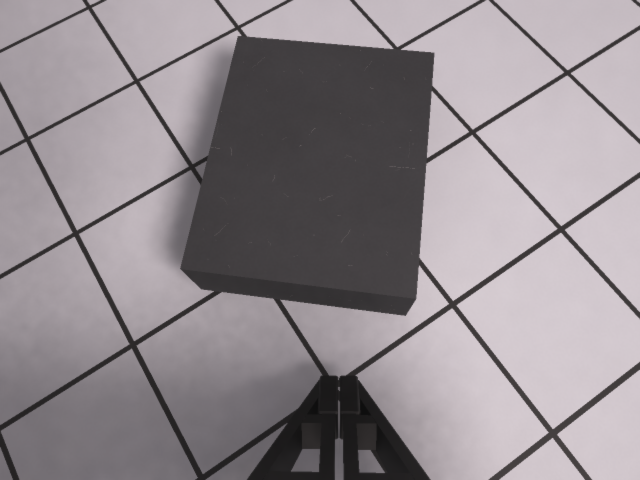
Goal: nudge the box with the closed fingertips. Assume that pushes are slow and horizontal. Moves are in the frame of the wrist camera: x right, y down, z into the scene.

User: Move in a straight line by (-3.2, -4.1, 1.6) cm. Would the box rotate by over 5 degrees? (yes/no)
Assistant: yes

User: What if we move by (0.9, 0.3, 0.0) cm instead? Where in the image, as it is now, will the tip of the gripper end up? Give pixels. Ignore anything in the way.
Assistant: (371, 398)
